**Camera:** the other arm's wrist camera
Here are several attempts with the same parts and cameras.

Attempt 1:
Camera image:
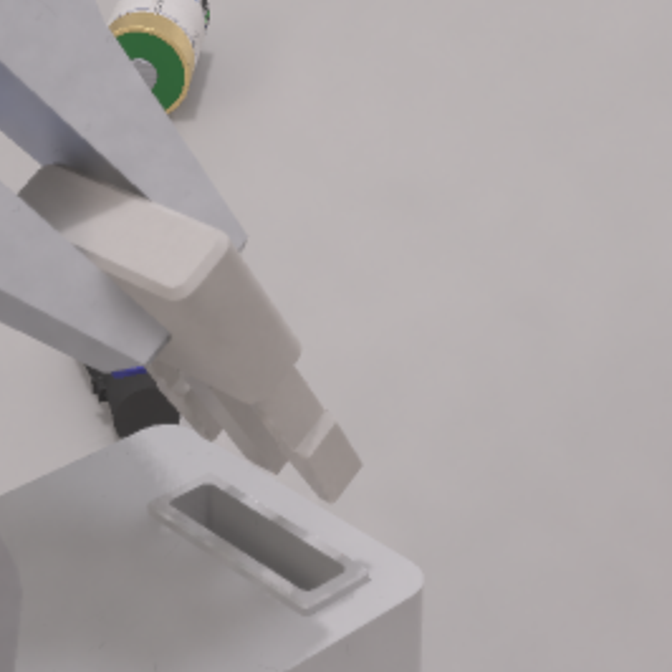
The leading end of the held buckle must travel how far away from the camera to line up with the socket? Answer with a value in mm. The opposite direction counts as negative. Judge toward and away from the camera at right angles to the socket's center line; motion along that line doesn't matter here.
-2.9

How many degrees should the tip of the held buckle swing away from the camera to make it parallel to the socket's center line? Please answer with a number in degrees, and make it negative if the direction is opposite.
-22

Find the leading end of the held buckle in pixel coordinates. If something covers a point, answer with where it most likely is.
(279, 449)

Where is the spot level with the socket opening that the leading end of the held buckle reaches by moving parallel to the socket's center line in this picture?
(281, 521)

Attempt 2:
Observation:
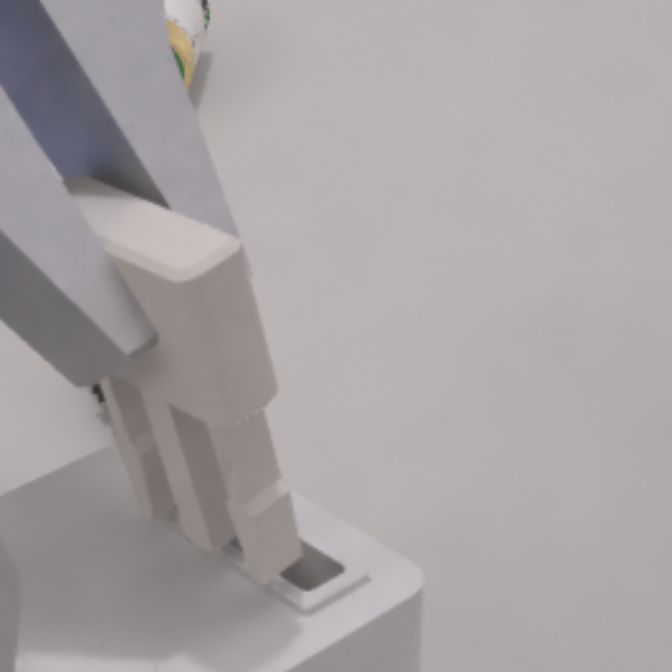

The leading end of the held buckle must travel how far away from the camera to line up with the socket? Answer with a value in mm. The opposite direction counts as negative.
+3.8

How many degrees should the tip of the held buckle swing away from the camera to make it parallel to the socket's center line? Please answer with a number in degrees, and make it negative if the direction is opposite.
-4

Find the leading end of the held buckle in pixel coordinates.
(220, 533)

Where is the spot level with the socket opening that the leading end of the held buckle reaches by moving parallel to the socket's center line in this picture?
(221, 553)

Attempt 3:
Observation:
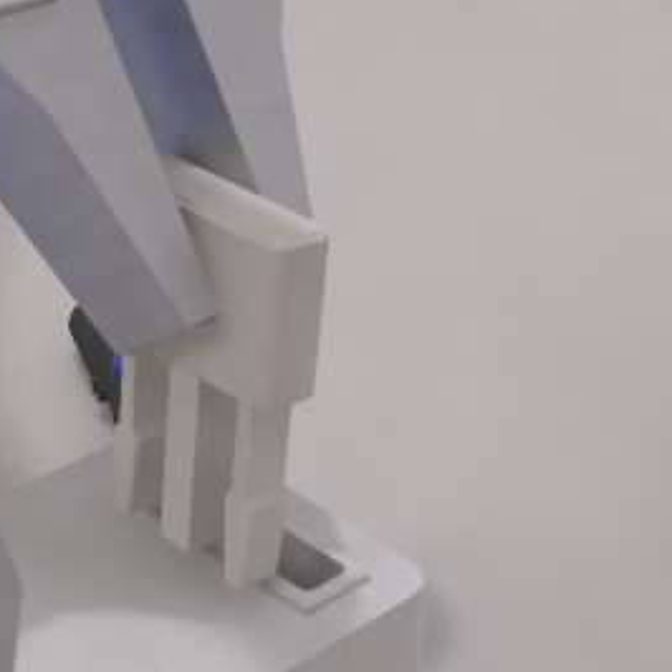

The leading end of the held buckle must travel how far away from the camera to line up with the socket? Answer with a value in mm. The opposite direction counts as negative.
+2.4

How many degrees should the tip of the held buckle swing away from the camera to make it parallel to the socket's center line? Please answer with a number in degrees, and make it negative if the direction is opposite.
+5

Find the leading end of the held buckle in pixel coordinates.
(194, 538)

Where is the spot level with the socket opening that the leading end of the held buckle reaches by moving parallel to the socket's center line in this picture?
(195, 548)

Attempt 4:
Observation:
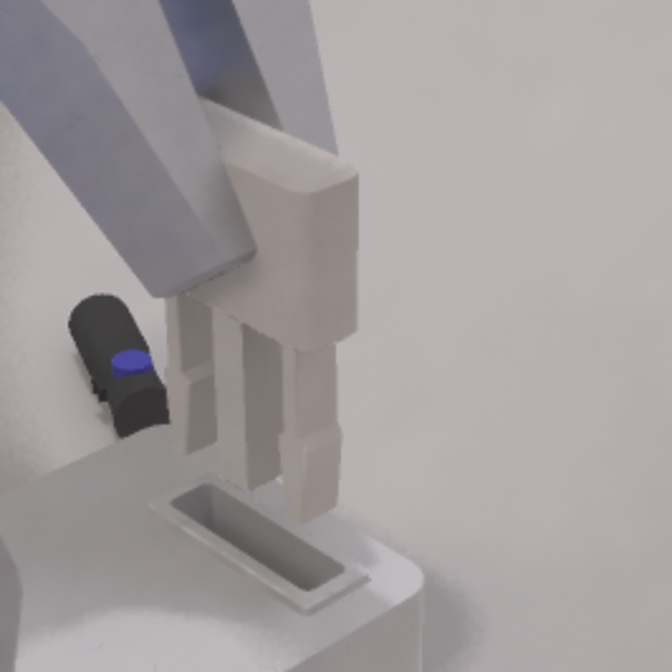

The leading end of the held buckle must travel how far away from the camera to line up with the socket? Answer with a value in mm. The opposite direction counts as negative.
0.0

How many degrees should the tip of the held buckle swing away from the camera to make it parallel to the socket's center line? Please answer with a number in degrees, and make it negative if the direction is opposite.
0

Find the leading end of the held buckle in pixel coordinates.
(253, 476)

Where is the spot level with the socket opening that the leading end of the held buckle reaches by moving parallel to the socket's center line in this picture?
(255, 534)
